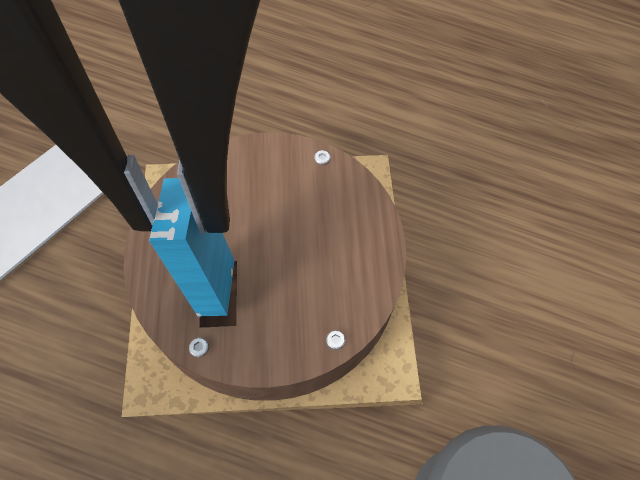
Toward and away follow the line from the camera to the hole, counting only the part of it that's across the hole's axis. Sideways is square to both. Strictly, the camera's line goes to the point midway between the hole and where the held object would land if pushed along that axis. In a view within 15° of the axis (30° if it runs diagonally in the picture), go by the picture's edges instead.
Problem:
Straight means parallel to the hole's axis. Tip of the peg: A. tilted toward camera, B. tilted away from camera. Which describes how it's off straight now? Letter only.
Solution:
A

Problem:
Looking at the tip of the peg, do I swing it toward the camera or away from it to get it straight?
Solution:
Away

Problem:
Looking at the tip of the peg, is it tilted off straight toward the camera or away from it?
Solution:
Toward

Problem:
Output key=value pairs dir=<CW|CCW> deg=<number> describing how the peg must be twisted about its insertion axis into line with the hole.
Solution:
dir=CCW deg=4

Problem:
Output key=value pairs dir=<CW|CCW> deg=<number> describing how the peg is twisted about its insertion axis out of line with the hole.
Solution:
dir=CW deg=4

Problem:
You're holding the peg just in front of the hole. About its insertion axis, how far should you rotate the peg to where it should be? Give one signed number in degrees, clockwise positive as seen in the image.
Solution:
-4°

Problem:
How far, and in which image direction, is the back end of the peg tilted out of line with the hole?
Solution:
3° to the left

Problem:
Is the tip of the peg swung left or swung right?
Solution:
It's swung right.
